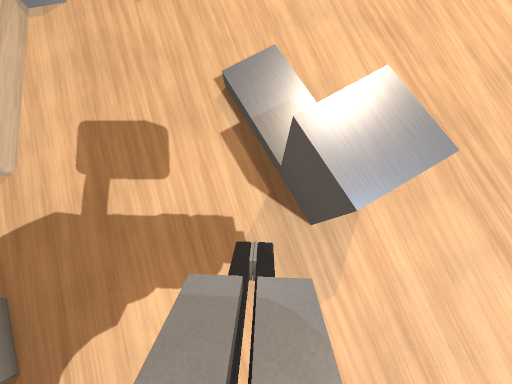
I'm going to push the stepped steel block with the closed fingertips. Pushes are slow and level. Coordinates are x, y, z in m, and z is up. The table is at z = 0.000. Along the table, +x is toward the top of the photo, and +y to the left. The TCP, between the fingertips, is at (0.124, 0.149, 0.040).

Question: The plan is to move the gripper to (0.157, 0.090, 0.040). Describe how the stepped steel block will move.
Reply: It slides, and turns counterclockwise by about 30° (seen from above).
